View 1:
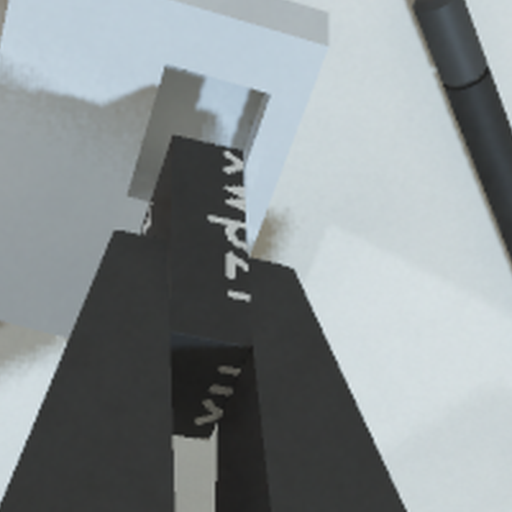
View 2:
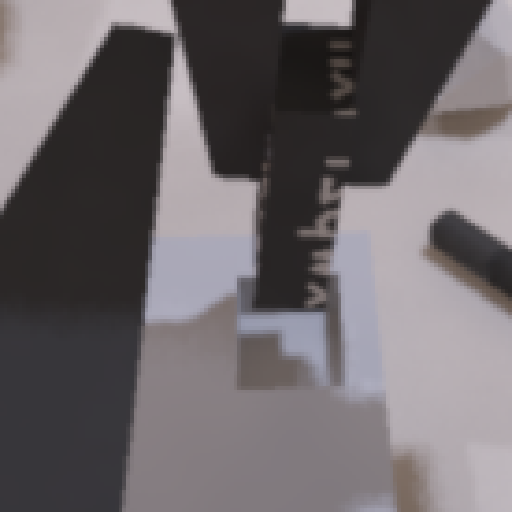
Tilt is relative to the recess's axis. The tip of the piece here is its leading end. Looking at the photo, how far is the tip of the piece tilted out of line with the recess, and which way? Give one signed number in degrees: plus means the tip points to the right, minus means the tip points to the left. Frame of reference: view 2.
-6°
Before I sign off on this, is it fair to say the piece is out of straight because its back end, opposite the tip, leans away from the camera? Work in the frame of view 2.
No
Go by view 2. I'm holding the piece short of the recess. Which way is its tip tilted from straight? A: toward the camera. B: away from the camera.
B
